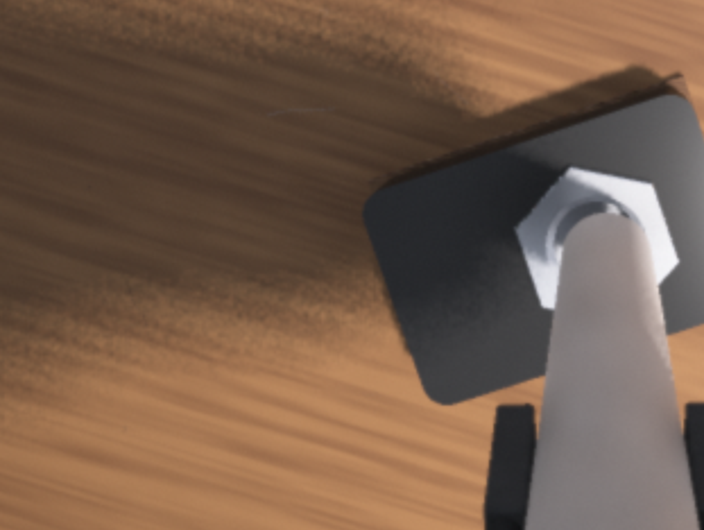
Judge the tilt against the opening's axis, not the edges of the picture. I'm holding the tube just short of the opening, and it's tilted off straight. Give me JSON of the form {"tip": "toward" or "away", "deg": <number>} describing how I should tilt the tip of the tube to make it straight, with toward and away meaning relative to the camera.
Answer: {"tip": "away", "deg": 2.5}
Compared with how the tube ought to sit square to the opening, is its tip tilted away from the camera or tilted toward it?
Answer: Toward it
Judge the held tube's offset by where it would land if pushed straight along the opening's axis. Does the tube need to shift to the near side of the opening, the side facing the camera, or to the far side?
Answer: far
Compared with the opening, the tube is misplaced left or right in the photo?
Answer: Right
